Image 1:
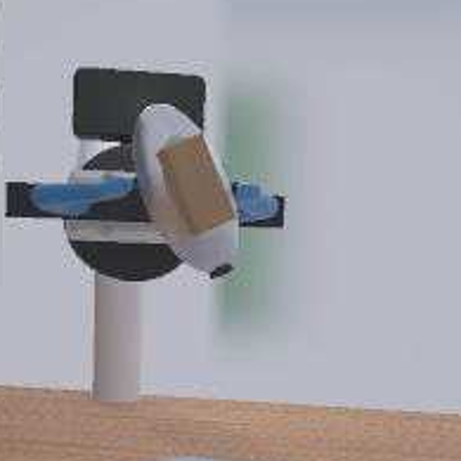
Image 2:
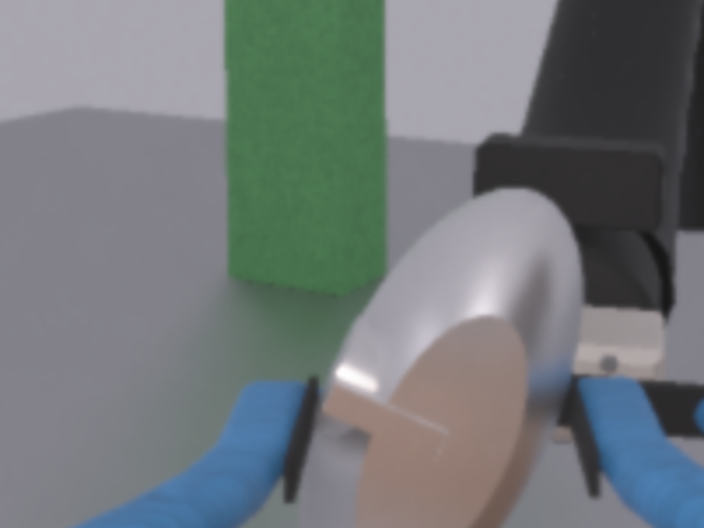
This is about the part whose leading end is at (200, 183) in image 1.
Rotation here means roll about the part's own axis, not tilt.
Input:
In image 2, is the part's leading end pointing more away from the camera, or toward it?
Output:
away
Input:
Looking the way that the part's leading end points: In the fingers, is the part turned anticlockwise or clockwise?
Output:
clockwise
